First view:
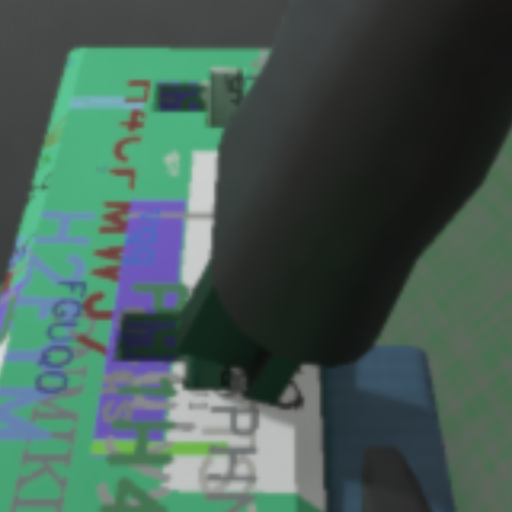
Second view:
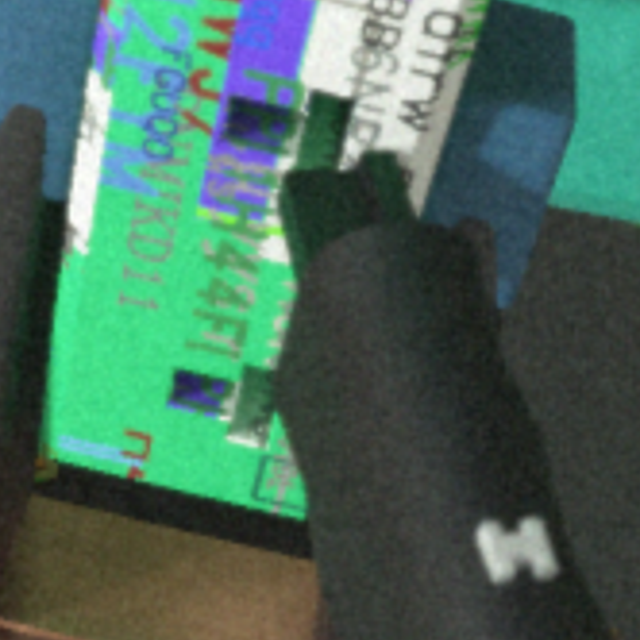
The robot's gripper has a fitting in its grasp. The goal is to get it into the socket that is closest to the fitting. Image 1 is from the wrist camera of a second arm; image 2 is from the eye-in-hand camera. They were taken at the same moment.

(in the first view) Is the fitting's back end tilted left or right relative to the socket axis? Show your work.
Tip at (226, 347)
30 mm back along its center line: (384, 69)
If it were straight, that would be at (224, 31)
The difference has a component of 157.6 px right
At about 15.0 px/mm, that's 157.6 / 15.0 = 10.5 mm
Its back end leans asin(10.5 / 30) = 20° that way, so its tip points left
=> Right
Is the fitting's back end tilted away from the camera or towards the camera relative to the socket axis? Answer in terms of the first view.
Towards
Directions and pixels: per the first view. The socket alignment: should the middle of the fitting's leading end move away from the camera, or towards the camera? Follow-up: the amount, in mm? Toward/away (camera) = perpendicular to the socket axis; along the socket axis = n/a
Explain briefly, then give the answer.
The first view: tip at (226, 347), socket at (176, 335)
The second view: tip at (330, 185), socket at (286, 134)
Let g be the gap along the axis, d the offset away from the first view's camera, and s the offset to the right in the first view
s ≈ 3.9 mm
In the first view it looks -1.1 mm out along the axis: 0.63 g + 0.78 d - 0.03 s = -1.1
In the second view it looks 2.8 mm out along the axis: 0.62 g - 0.78 d - 0.08 s = 2.8
Solving: g = 1.7 mm, d = -2.6 mm
=> Away, 2.6 mm
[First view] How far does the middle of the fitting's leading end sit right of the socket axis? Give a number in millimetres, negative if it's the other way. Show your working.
Tip at (226, 347), socket at (176, 335)
Gap along the axis ≈ 1.7 mm
Pushed straight in, it lands at (226, 362)
Its miss has a component of 49.3 px right
Scale that way ≈ 12.53 px/mm
Offset = 49.3 / 12.53 = 3.9 mm
=> 3.9
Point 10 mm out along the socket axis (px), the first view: (173, 244)
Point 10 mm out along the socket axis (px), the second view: (263, 219)
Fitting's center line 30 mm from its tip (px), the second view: (426, 509)
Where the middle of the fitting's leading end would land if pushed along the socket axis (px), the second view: (333, 171)
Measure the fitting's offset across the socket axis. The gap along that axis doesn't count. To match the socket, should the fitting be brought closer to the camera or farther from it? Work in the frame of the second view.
Closer
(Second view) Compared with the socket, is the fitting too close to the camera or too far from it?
Too far
